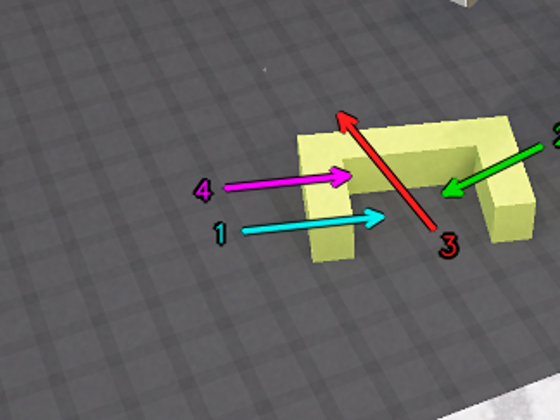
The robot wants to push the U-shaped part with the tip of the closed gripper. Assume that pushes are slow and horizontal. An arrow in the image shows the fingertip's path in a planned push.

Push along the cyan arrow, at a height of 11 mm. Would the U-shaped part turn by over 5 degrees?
Yes
